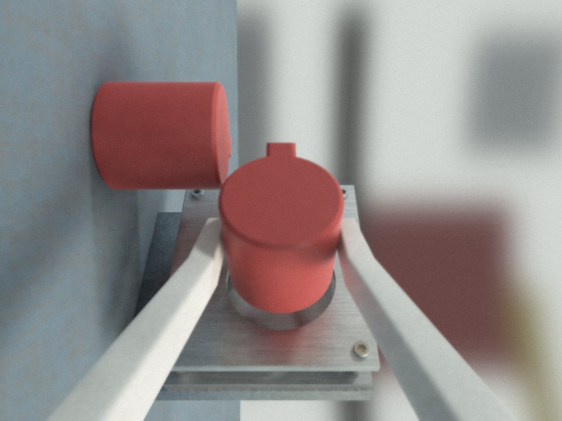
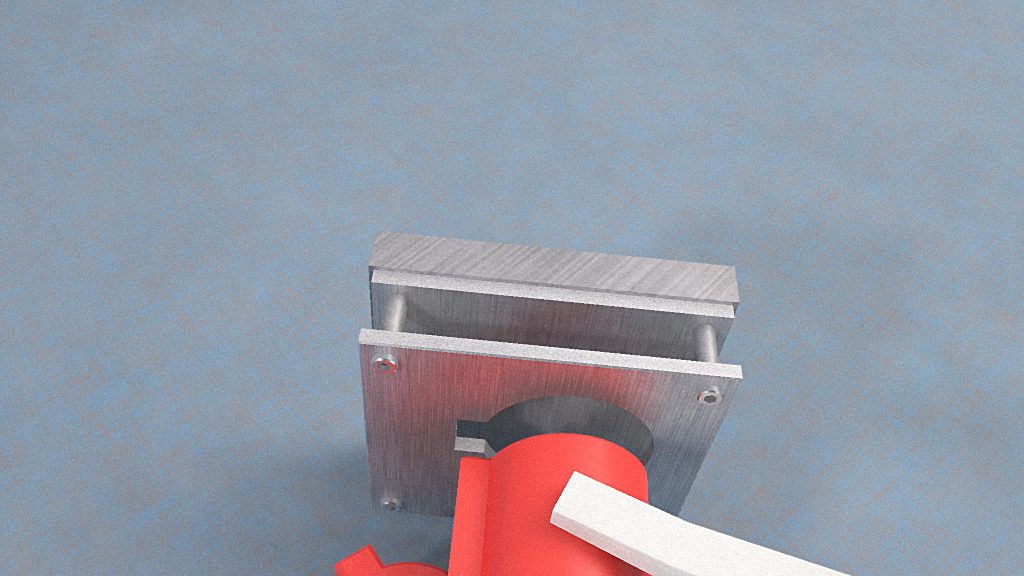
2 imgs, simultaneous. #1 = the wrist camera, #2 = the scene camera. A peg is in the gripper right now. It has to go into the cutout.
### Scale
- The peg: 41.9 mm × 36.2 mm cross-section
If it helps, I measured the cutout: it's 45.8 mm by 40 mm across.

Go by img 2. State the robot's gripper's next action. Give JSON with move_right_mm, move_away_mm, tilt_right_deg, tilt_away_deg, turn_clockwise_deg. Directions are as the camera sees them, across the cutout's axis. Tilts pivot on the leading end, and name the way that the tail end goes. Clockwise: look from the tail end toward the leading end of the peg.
{"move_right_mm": 0.0, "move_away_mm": 0.0, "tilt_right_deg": 0, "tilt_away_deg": 0, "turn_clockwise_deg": 0}
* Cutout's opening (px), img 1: [280, 278]
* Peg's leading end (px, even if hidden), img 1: [280, 267]
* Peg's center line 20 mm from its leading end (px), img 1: [281, 234]
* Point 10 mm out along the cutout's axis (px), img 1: [280, 263]
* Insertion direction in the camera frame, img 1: [0.00, 0.64, 0.77]
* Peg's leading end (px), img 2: [566, 473]
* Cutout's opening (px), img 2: [566, 445]
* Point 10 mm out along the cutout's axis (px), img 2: [565, 484]
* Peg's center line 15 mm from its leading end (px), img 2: [564, 535]
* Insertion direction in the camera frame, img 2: [0.06, -0.75, 0.66]
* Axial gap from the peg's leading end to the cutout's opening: 7 mm
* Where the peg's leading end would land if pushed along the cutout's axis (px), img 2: [566, 445]
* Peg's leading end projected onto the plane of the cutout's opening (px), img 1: [280, 278]
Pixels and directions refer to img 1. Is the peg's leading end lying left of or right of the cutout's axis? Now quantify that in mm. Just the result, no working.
0 mm
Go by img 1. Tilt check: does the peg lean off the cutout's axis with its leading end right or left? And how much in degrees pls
0°
